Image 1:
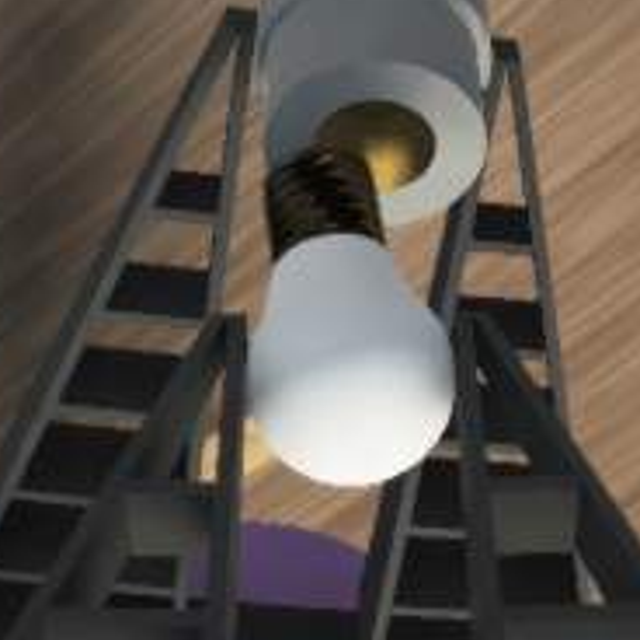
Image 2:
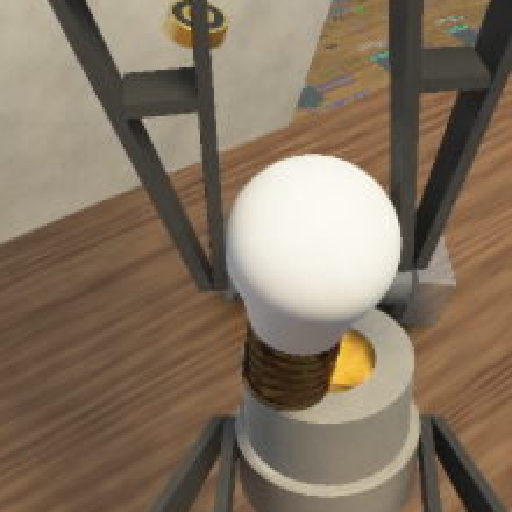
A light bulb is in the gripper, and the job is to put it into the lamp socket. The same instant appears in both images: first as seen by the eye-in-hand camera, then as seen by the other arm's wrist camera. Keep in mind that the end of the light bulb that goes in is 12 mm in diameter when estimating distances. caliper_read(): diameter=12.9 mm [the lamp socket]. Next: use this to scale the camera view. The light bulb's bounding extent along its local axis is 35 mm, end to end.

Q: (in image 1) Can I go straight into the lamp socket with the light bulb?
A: No. Swing the light bulb's tail end 8° to the left and 6° toward the viewer, pivoting on its leading end. Shift the light bulb 6.0 mm to the right and 3.7 mm toward the viewer. Then guide it straight in.

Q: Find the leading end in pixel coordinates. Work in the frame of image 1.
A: (317, 180)

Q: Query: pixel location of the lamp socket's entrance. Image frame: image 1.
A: (374, 147)

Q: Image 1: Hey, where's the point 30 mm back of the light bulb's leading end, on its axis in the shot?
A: (358, 424)

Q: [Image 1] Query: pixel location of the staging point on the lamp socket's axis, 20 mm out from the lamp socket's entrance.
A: (378, 290)

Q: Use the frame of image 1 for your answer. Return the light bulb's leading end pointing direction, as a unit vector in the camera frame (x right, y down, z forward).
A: [-0.15, -0.70, 0.70]

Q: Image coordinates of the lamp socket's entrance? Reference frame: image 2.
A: (327, 357)

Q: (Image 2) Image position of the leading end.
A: (286, 376)

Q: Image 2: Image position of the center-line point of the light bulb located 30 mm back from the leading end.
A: (318, 211)

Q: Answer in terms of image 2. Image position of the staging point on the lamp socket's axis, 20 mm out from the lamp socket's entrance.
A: (327, 243)

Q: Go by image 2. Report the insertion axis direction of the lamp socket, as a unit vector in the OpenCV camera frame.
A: [0.00, 0.76, 0.65]

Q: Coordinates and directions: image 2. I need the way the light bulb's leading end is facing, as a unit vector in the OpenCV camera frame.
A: [-0.14, 0.69, 0.70]

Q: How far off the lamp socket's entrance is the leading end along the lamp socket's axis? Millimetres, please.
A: 1.1 mm

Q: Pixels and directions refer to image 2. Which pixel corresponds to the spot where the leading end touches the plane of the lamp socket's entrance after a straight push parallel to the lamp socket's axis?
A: (286, 382)

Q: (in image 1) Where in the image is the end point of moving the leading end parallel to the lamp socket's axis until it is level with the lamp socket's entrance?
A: (317, 173)

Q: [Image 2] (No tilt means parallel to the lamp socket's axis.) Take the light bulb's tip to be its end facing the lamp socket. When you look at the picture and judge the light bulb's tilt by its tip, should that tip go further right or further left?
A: The tip should go further right.
